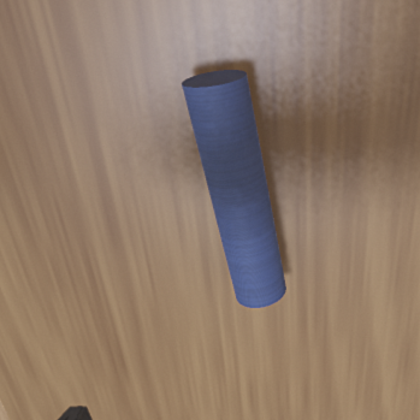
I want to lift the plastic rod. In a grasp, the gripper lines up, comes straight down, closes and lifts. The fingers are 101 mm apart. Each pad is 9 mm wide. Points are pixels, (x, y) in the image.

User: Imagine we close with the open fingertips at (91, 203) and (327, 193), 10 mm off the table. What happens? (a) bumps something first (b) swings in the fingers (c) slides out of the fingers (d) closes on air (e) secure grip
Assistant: e
